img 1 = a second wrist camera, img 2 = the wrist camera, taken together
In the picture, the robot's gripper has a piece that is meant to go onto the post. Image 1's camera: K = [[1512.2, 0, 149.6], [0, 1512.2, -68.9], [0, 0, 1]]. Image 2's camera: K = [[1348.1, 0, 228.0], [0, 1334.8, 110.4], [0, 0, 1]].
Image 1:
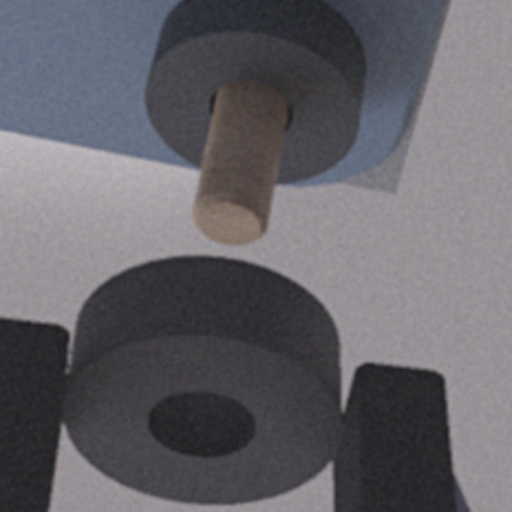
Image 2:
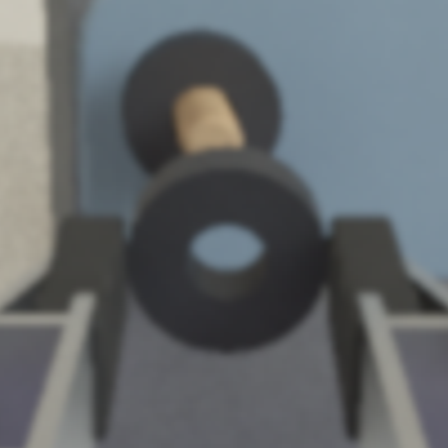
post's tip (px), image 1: [228, 224]
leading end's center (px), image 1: [206, 341]
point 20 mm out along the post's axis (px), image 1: [186, 442]
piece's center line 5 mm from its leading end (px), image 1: [203, 400]
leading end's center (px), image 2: [227, 234]
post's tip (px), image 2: [213, 146]
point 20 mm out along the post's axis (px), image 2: [234, 201]
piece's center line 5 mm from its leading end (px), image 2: [227, 254]
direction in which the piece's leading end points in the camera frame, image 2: [0.00, -0.29, 0.96]
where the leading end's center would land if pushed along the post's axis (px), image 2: [212, 191]
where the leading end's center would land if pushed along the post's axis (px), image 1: [237, 184]
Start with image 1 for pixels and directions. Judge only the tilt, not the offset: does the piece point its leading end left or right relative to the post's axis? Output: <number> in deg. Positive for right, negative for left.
-6
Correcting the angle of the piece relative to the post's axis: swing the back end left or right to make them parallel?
left
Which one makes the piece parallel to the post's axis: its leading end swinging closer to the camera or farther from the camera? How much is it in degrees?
closer, 3 degrees
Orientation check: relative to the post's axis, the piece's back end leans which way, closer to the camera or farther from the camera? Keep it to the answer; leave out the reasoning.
closer
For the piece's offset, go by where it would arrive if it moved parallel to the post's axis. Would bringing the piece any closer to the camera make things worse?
Yes
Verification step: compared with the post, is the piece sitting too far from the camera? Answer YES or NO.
NO
